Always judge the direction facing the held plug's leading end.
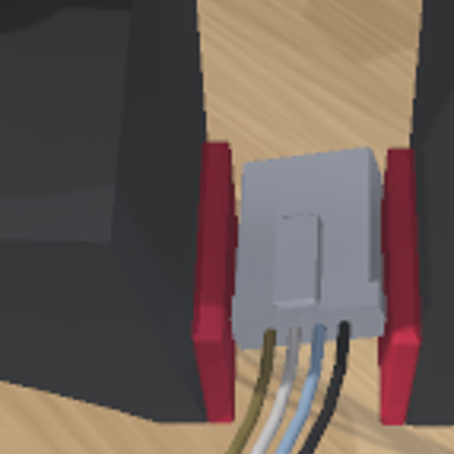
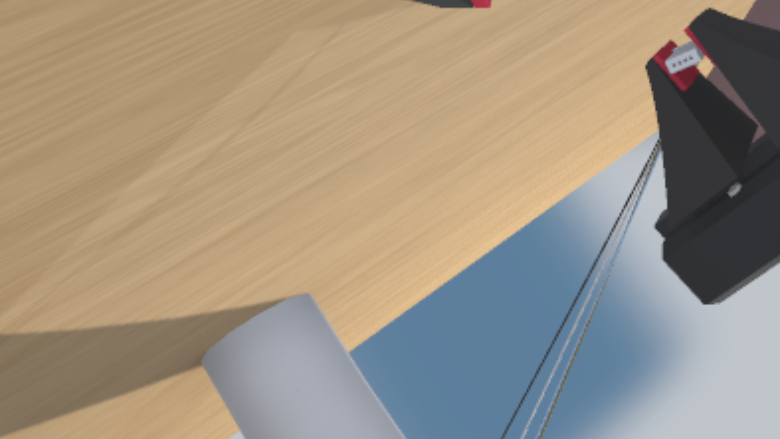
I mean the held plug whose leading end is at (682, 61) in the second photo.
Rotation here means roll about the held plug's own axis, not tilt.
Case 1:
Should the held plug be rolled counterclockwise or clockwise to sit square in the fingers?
counterclockwise
